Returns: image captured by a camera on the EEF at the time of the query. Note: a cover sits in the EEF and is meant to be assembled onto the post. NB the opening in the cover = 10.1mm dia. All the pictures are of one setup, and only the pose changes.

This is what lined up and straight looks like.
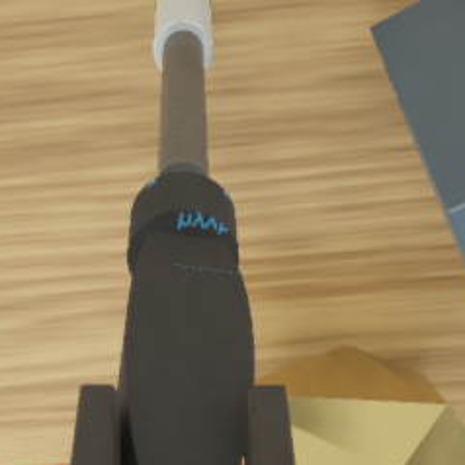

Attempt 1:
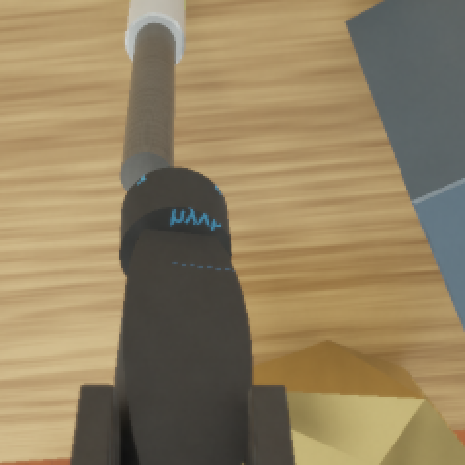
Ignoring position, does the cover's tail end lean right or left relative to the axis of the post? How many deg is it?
right, 2°

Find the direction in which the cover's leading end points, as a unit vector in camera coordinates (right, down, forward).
[-0.04, -0.71, 0.70]

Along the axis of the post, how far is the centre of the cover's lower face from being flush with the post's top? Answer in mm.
13 mm

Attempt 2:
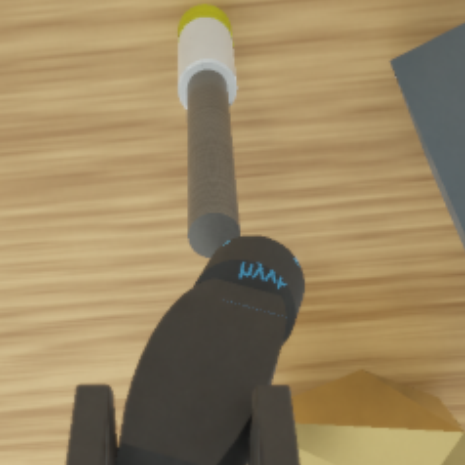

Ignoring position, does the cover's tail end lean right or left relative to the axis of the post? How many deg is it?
left, 12°

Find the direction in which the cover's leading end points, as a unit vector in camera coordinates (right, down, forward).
[0.22, -0.51, 0.83]

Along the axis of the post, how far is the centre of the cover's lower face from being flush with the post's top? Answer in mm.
8 mm

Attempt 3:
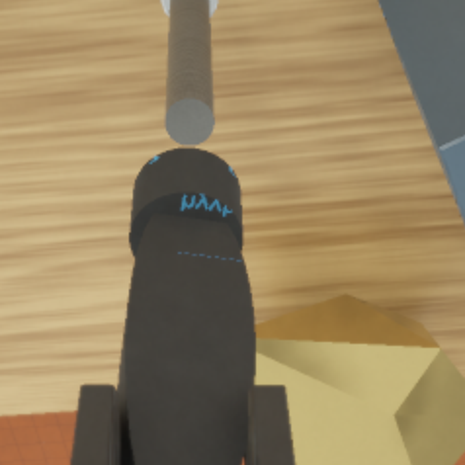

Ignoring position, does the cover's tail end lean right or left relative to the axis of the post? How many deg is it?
left, 1°

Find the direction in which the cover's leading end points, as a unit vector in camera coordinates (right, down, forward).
[0.00, -0.76, 0.65]

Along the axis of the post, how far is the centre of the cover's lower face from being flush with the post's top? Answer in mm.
29 mm

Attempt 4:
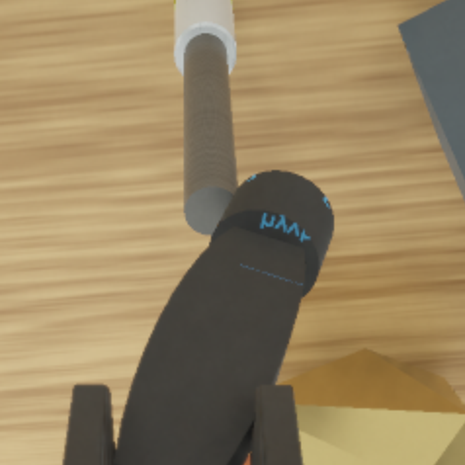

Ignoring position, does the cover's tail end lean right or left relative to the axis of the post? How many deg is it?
left, 18°

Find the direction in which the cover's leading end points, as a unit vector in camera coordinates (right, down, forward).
[0.30, -0.69, 0.66]

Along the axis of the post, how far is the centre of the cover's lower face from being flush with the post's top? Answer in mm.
3 mm
